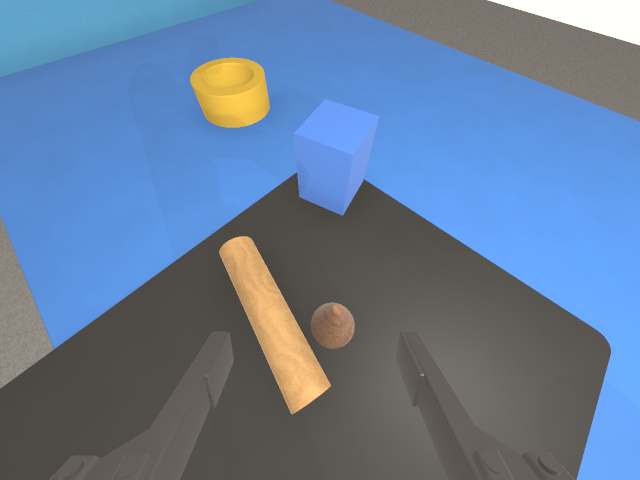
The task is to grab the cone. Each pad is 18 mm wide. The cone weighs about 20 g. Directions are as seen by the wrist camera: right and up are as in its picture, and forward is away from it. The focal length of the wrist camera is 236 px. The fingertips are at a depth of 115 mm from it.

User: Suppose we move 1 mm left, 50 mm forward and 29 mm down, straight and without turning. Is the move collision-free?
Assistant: Yes
